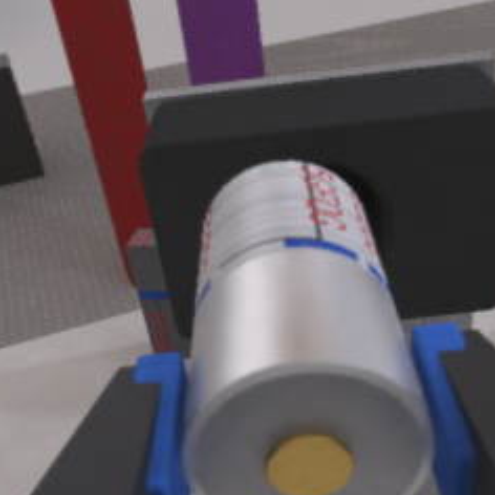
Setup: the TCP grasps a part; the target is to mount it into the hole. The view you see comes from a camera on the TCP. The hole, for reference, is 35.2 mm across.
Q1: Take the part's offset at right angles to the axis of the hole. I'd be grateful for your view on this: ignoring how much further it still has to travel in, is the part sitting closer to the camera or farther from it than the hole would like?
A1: closer

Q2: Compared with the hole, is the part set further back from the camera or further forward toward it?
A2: Further forward

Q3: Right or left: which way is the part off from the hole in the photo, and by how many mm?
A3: Left, 6.5 mm

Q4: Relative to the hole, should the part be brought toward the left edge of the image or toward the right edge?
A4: It should be brought toward the right edge.
